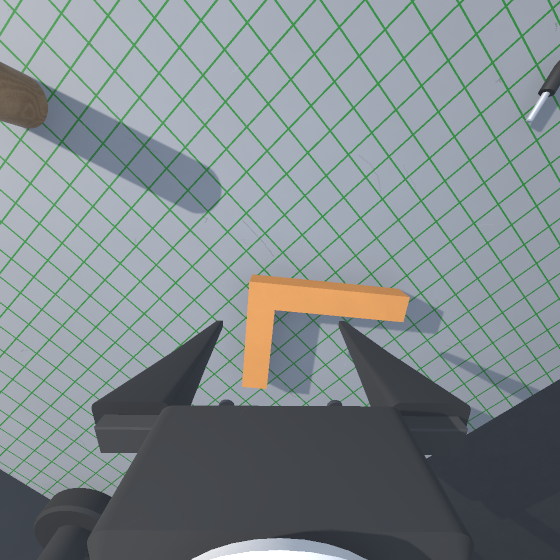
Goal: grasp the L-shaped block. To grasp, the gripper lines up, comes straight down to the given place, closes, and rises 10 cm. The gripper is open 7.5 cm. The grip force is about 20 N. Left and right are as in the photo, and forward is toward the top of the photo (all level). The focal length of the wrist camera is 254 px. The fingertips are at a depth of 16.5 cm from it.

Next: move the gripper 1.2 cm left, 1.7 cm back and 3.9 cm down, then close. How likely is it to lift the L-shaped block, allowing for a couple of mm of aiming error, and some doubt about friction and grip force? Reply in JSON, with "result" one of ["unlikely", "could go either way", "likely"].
{"result": "likely"}

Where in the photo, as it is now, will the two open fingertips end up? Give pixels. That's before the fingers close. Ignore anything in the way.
(220, 320) and (312, 321)

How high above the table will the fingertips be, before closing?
1.2 cm
